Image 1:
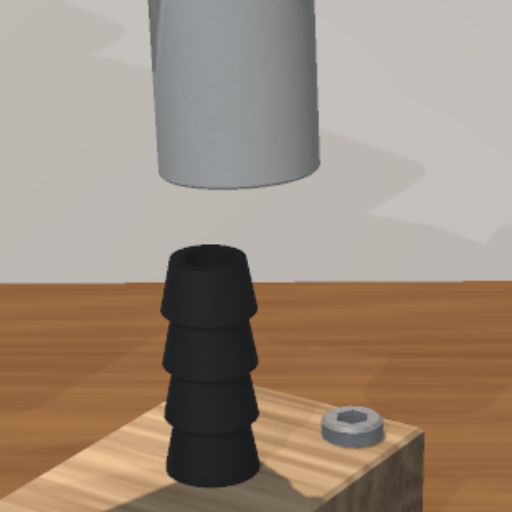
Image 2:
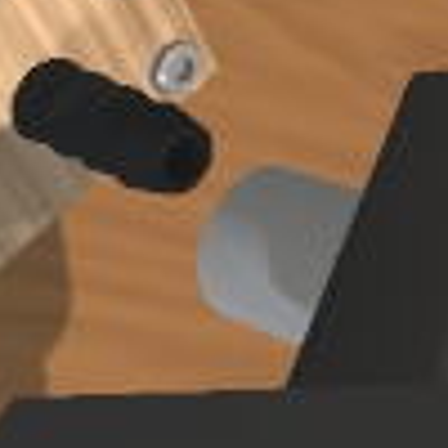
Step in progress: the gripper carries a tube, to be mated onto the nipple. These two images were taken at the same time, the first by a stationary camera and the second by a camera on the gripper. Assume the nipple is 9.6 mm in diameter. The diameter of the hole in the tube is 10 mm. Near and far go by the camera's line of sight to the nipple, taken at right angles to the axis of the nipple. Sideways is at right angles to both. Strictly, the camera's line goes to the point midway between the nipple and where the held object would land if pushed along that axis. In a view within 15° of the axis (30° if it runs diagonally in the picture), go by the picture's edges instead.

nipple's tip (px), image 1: (207, 257)
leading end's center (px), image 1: (239, 170)
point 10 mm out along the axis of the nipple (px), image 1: (205, 158)
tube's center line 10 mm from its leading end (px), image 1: (234, 63)
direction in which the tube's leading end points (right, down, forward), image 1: [0.06, 0.93, 0.36]
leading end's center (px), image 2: (256, 240)
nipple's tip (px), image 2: (184, 160)
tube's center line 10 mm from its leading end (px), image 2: (329, 265)
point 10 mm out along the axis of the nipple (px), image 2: (251, 190)
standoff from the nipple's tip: 0.0102 m
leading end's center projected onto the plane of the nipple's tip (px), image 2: (188, 207)
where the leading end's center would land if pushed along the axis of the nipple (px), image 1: (240, 273)

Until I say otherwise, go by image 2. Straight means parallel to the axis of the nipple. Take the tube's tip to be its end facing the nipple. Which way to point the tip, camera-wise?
Toward the camera.

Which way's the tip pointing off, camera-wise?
Away from the camera.

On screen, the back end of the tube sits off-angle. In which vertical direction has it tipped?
Up

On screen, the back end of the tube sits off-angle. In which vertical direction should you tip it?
Down

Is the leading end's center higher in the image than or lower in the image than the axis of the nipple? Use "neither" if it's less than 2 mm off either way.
lower

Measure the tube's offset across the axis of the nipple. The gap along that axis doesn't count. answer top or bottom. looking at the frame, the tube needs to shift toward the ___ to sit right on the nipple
top

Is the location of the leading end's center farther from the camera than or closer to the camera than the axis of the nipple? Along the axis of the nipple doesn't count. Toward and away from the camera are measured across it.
farther
